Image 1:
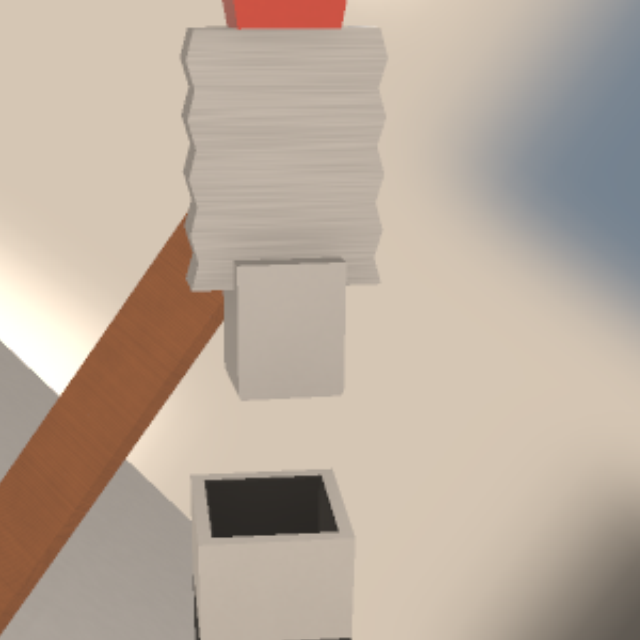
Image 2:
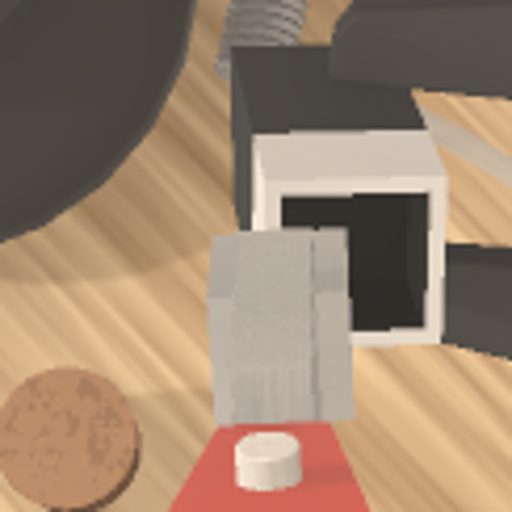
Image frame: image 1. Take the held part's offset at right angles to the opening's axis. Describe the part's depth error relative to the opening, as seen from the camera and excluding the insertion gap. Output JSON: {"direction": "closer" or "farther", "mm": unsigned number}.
{"direction": "farther", "mm": 7.7}

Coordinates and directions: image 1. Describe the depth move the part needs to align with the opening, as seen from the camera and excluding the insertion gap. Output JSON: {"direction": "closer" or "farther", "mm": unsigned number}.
{"direction": "closer", "mm": 7.7}

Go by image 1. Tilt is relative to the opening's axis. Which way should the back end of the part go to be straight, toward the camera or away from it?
Toward the camera, by 6°.

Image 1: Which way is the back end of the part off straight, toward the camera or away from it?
Away from the camera, by 6°.

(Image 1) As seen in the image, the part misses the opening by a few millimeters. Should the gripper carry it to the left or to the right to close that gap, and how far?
To the left, 1.4 mm

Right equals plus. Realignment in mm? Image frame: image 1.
-1.4 mm
